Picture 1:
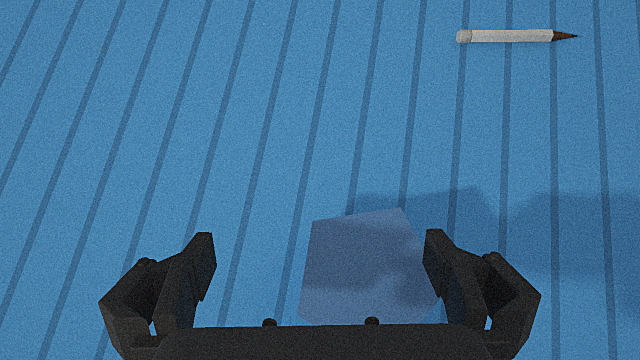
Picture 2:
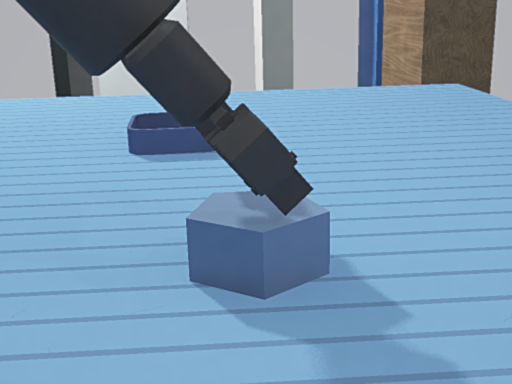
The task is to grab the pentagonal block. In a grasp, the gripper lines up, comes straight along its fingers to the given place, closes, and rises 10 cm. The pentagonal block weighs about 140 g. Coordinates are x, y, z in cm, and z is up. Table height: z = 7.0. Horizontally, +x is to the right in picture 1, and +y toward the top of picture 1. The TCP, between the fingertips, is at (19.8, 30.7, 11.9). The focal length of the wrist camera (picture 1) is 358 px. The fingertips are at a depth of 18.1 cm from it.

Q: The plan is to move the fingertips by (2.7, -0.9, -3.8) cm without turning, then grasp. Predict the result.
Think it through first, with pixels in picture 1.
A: Open fingertips: (276, 269) and (453, 266)
Their height above the table: 1.2 cm
Way in: clear.
The fingers overlap it by 4.2 cm from their tips.
Width at the pads: 7.8 cm
Once gripped, the pads press on it head-on.
Weight: about 140 g
Center of mass: (364, 277)
The pads can hold that.
Answer: It's held firmly, and lifts cleanly.
